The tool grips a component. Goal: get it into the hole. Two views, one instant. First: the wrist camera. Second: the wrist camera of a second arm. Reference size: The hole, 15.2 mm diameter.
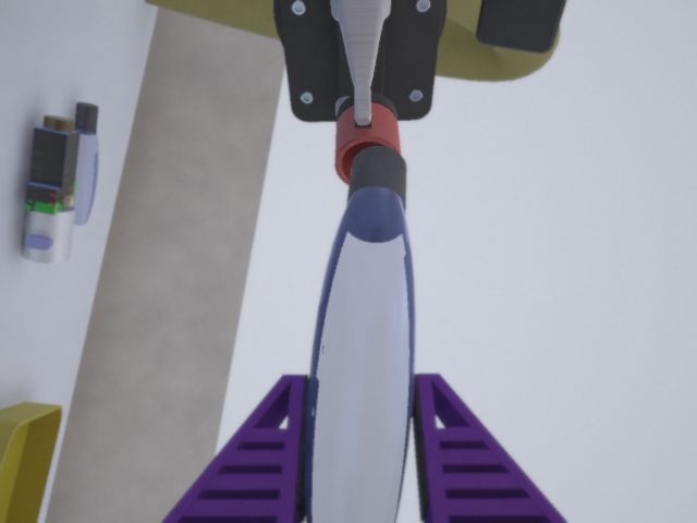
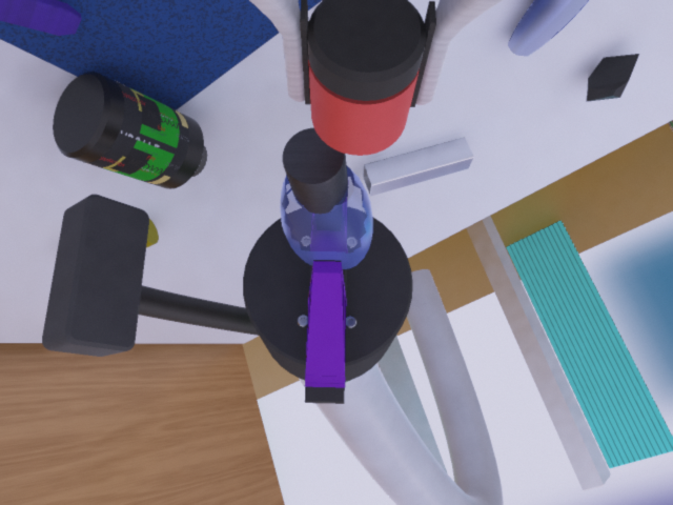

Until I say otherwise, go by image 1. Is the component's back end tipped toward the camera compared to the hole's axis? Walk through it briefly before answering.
If it were straight, the component would be seen about 38° from end-on
It's seen about 41° from end-on
Its back end leans 41 - 38 = 3° away from the camera, so its leading end points toward the camera
So: no
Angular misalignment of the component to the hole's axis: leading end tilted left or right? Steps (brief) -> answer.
Leading end at (379, 166)
50 mm back along its center line: (365, 342)
If it were straight, that would be at (388, 333)
The difference has a component of 23.6 px left
At about 5.32 px/mm, that's 23.6 / 5.32 = 4.4 mm
Its back end leans asin(4.4 / 50) = 5° that way, so its leading end points right
So: right
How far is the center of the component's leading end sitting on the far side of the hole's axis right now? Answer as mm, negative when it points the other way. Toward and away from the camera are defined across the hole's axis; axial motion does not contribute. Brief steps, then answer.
Image 1: leading end at (379, 166), hole at (368, 165)
Image 2: leading end at (313, 155), hole at (359, 114)
Let g be the gap along the axis, d the offset away from image 1's camera, and s the offset to the right in image 1
s ≈ 2.9 mm
In image 1 it looks 0.5 mm out along the axis: 0.61 g + 0.79 d - 0.01 s = 0.5
In image 2 it looks -9.0 mm across the axis (right is positive): 1.0 d + 0.03 s = -9.0
Solving: g = 12.6 mm, d = -9.1 mm
So: -9.1
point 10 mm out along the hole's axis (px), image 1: (369, 188)
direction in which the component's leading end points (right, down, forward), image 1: [0.09, -0.78, 0.62]
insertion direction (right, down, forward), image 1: [0.01, -0.74, 0.67]
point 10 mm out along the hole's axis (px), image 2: (356, 140)
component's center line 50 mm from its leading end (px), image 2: (328, 224)
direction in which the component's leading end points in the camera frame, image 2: [-0.05, -0.25, -0.97]
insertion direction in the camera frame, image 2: [0.02, -0.33, -0.94]
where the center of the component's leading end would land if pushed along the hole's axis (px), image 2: (312, 123)
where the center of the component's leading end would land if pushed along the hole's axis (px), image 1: (377, 137)
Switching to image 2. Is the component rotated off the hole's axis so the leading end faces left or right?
left
